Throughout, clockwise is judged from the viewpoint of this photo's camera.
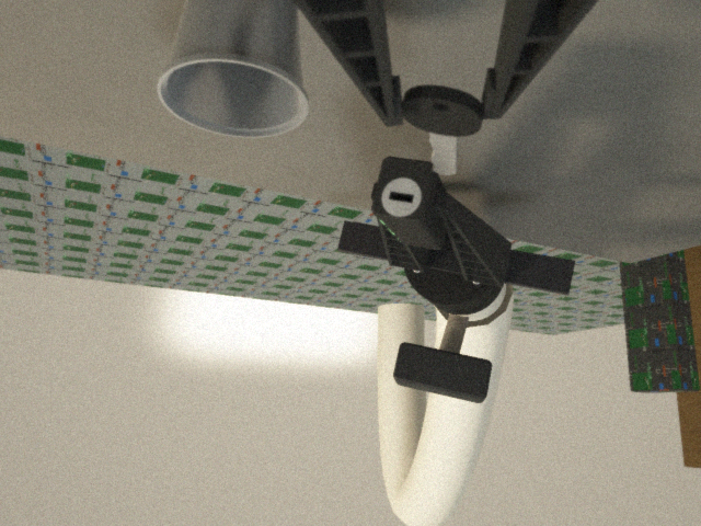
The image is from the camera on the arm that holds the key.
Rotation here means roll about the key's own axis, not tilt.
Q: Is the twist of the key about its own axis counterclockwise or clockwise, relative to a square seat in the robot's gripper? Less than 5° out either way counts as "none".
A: Clockwise
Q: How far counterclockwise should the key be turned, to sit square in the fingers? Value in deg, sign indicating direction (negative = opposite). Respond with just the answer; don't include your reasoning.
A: 15
